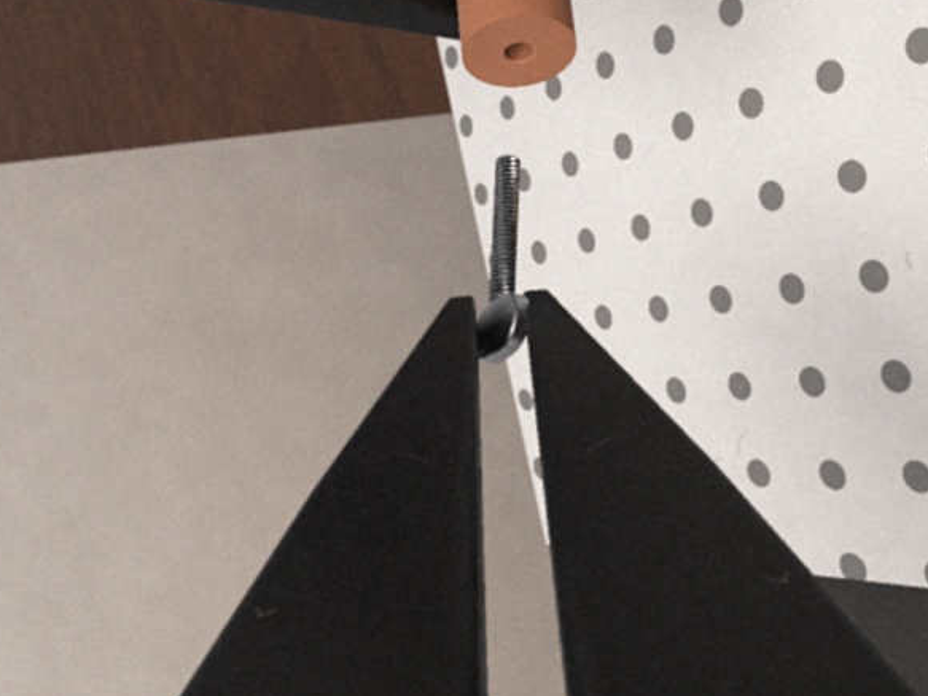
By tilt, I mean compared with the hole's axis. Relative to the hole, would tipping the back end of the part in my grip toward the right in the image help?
Yes
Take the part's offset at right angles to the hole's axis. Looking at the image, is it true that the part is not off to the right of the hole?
Yes
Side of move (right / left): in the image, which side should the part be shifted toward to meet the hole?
Right
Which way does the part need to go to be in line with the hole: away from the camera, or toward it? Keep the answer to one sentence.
It needs to go toward the camera.
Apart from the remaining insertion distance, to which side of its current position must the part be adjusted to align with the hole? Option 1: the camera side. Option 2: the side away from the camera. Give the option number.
1
